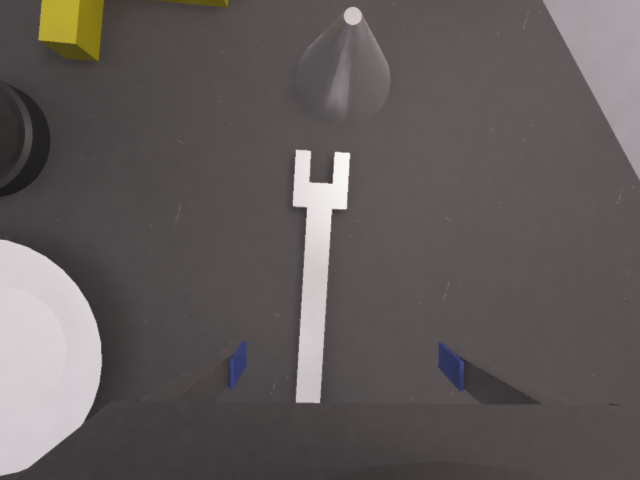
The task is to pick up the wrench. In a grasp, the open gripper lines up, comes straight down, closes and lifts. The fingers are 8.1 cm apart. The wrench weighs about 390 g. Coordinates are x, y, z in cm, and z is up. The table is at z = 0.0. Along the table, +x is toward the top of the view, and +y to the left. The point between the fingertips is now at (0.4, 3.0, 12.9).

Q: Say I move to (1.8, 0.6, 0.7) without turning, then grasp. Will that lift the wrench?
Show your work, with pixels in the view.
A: Open fingertips: (311, 282) and (416, 283)
Their height above the table: 0.7 cm
Way in: a finger hits the wrench at (310, 276).
Answer: No.

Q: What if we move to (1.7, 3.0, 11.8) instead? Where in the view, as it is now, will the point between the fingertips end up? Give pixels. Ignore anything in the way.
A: (340, 317)

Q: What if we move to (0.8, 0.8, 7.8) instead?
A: (376, 315)

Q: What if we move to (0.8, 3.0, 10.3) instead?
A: (339, 328)

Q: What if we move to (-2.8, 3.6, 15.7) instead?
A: (331, 474)

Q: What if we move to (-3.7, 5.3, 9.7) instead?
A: (294, 412)

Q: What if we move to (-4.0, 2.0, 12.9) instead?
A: (367, 456)

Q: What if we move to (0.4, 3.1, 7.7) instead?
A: (336, 323)

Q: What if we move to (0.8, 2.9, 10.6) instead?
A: (343, 330)
